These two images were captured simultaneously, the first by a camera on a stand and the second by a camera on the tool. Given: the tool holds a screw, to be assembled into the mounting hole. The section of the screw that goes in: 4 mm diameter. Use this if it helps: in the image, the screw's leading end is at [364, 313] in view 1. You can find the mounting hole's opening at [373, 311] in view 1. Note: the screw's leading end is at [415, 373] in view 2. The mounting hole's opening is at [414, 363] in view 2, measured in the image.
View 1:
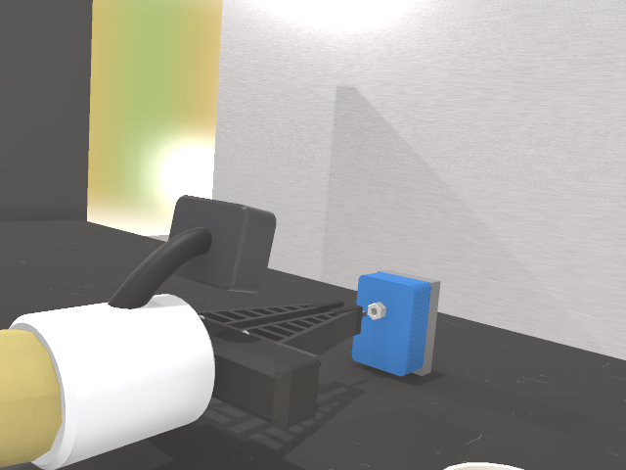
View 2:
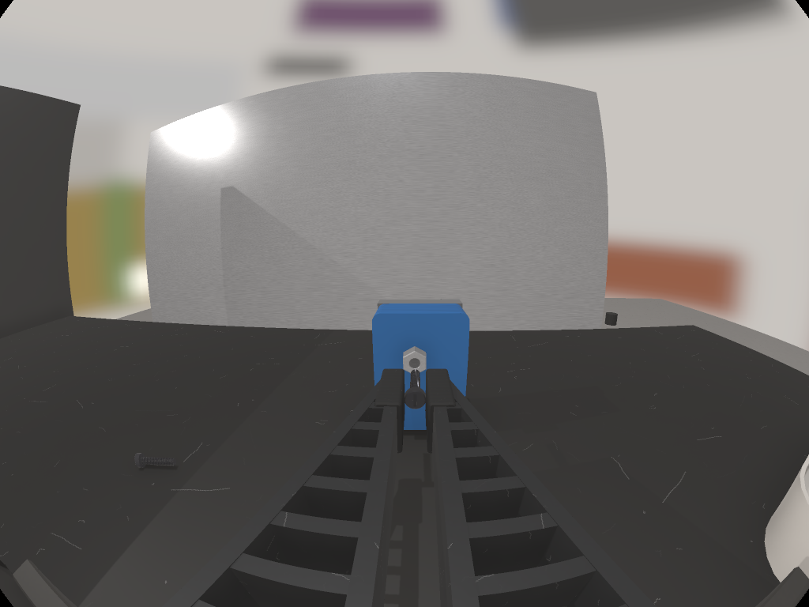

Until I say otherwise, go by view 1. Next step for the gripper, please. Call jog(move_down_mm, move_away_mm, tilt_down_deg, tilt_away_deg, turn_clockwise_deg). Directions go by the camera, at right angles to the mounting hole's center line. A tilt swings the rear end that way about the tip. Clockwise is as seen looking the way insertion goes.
jog(0.0, 0.3, 0, 0, 0)
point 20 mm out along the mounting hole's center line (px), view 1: [356, 316]
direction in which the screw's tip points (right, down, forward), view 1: [0.65, -0.07, 0.76]
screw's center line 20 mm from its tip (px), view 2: [415, 396]
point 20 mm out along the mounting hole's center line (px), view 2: [414, 382]
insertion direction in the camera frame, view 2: [0.03, -0.19, 0.98]
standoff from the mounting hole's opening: 11 mm
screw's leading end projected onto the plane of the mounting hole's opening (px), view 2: [415, 363]
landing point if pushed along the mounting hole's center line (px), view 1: [374, 311]
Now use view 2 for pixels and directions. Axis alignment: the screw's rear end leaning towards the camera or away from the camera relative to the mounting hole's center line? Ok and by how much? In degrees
away, 0.1°
